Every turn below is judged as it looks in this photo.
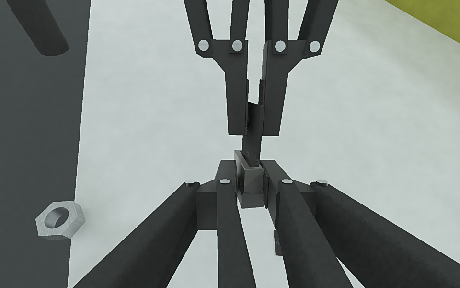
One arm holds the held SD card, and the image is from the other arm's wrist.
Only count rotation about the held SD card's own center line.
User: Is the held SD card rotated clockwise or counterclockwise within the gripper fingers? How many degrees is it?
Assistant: counterclockwise, 16°
